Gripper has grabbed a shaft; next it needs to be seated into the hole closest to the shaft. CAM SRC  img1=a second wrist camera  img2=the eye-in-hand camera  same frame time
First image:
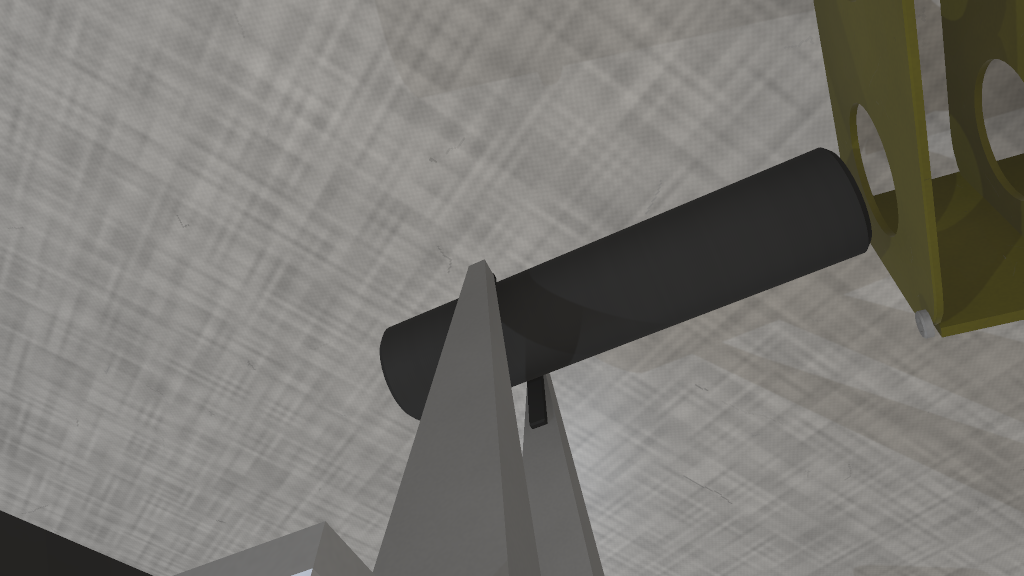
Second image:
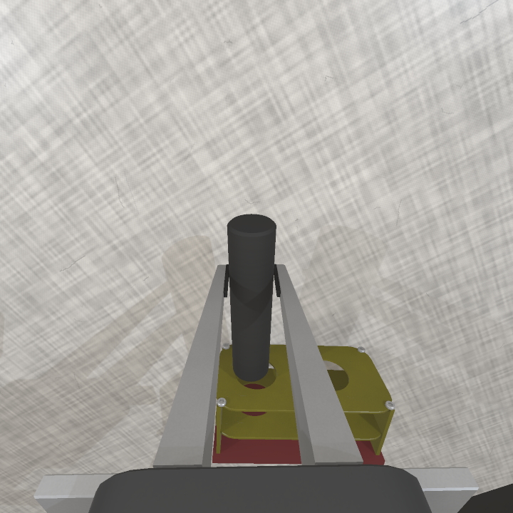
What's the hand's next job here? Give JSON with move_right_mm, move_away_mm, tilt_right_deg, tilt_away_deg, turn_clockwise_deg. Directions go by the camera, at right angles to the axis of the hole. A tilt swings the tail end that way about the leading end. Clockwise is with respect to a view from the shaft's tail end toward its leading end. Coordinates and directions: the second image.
{"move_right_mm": 4.5, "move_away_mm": 2.1, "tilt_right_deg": 2, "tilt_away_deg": 8, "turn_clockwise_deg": 0}

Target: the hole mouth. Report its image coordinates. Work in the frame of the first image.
(872, 170)

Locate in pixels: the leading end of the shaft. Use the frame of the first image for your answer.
(846, 197)

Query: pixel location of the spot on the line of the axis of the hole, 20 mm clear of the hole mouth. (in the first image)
(790, 194)

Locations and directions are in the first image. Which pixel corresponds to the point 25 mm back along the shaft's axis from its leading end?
(752, 235)

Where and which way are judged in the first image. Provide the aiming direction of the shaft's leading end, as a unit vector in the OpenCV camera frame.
[0.90, -0.37, -0.21]

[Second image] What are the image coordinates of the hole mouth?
(255, 372)

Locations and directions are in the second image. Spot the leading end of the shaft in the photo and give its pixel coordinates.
(250, 367)

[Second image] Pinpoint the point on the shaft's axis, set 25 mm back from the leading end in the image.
(250, 346)

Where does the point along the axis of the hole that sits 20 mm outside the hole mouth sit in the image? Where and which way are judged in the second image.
(257, 353)

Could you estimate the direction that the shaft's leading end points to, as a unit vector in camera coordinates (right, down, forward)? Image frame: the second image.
[-0.01, 0.85, 0.52]

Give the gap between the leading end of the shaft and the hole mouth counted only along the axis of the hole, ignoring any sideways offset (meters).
0.007 m

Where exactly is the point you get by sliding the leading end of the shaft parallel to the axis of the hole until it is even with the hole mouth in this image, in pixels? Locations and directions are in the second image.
(250, 373)

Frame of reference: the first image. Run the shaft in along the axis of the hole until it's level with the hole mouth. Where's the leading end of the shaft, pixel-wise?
(877, 189)

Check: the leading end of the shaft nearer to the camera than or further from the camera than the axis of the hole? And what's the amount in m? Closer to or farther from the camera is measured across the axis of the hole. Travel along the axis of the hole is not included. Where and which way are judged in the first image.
further, 0.001 m
